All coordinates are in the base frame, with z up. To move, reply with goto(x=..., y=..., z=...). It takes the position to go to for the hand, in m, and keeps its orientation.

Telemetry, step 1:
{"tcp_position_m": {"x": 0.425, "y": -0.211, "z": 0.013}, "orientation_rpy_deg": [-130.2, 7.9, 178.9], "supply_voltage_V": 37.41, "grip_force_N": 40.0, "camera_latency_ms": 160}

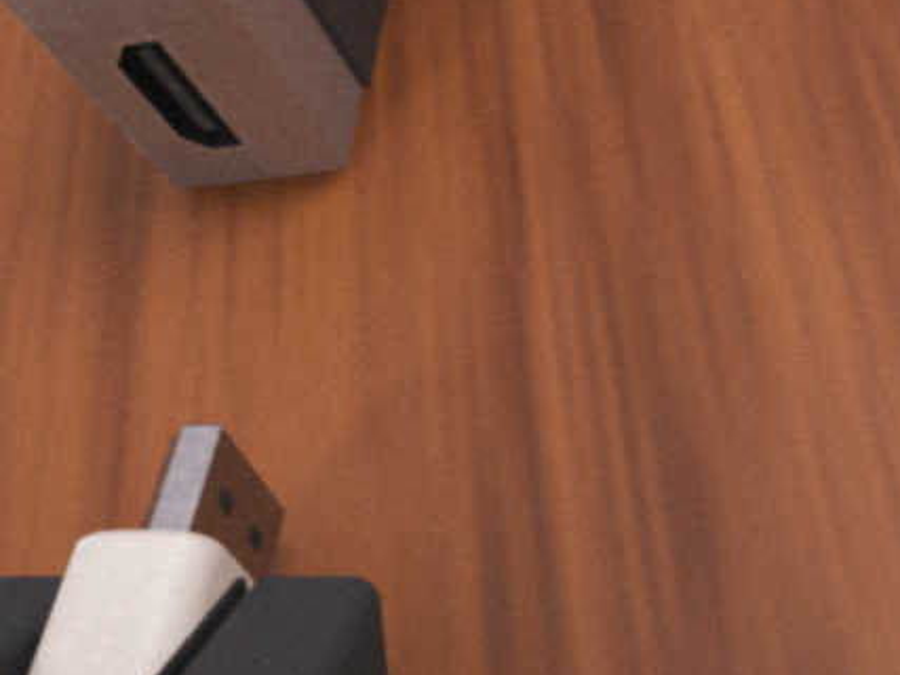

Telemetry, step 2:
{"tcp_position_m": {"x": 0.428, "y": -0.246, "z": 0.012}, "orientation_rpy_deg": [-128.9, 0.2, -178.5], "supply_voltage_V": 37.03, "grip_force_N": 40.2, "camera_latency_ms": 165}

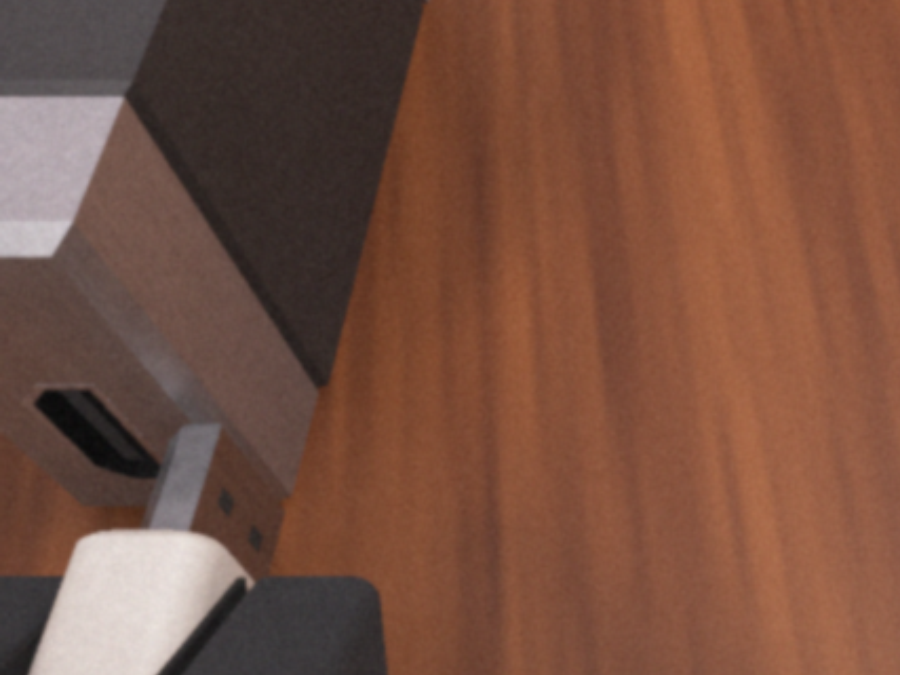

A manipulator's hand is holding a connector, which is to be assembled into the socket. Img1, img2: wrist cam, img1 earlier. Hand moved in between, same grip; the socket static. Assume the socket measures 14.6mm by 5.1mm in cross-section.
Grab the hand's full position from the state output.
{"x": 0.428, "y": -0.246, "z": 0.012}
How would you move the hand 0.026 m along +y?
goto(x=0.428, y=-0.220, z=0.012)
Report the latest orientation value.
[-128.9, 0.2, -178.5]
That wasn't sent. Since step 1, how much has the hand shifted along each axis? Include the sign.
{"x": 0.003, "y": -0.035, "z": -0.001}
